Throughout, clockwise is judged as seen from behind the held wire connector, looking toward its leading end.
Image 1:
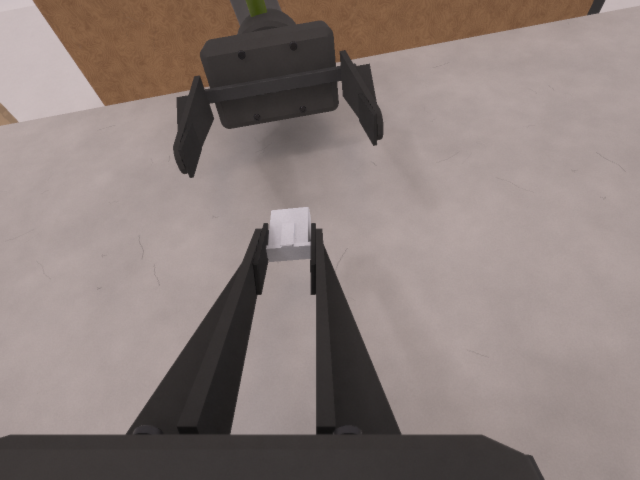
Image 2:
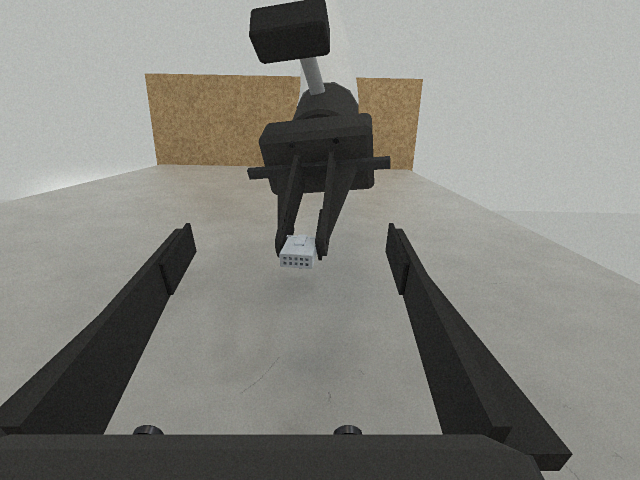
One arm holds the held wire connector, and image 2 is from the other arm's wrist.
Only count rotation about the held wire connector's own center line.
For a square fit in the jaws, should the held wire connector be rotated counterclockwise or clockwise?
Clockwise
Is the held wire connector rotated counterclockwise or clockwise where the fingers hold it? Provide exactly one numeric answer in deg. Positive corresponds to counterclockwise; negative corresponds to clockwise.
6.7
